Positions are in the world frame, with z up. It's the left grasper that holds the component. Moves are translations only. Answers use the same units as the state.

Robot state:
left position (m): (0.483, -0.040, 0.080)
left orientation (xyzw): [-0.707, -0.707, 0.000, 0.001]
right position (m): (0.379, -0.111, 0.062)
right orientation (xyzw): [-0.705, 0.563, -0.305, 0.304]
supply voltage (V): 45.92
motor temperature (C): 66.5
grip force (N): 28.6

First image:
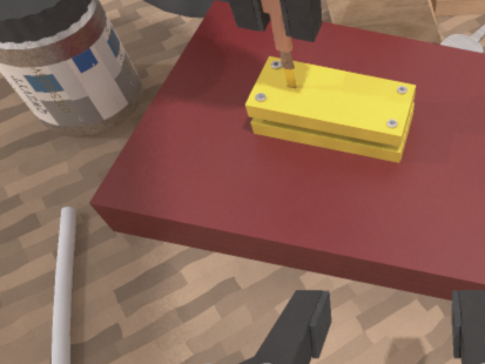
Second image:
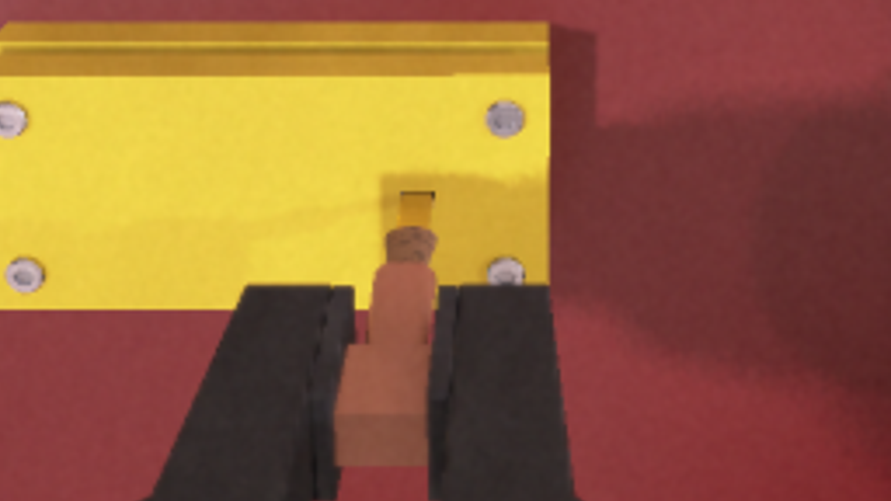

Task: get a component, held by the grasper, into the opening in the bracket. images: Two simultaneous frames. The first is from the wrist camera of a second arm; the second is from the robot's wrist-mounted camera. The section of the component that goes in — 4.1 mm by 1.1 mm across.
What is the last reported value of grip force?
28.6 N
